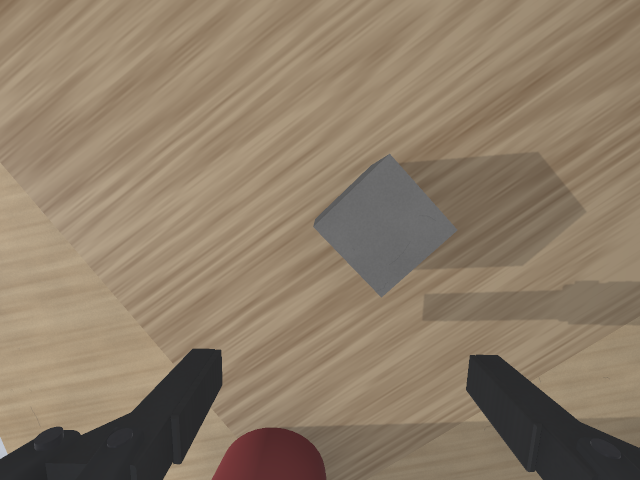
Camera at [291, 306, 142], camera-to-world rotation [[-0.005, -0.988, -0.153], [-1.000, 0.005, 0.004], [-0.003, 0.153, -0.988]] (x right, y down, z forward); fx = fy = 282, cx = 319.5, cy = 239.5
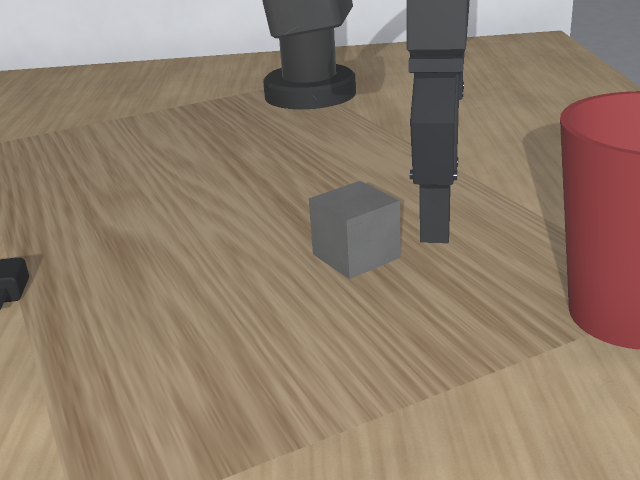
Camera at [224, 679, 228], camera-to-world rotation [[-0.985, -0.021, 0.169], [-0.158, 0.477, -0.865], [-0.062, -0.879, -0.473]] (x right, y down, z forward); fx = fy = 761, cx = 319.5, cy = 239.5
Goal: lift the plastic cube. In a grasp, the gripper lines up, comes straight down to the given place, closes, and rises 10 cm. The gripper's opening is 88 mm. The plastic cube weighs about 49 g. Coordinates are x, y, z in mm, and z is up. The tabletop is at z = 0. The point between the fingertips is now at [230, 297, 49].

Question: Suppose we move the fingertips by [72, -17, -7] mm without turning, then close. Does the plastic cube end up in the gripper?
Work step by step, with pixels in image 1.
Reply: Open fingertips: [265, 162] and [519, 167]
Their height above the table: 41 mm
Way in: clear.
Between the pads: nothing. They close 3 mm short of it.
Answer: No

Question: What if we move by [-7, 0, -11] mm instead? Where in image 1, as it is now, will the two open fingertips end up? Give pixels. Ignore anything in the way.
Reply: [232, 367] and [451, 372]

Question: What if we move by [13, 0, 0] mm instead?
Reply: [220, 332] and [469, 338]

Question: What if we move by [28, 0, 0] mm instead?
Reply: [217, 291] and [473, 297]

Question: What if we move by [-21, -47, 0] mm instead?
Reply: [353, 417] and [590, 423]

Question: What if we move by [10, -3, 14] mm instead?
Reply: [215, 366] and [505, 372]

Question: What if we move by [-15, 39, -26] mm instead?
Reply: [159, 363] and [350, 367]
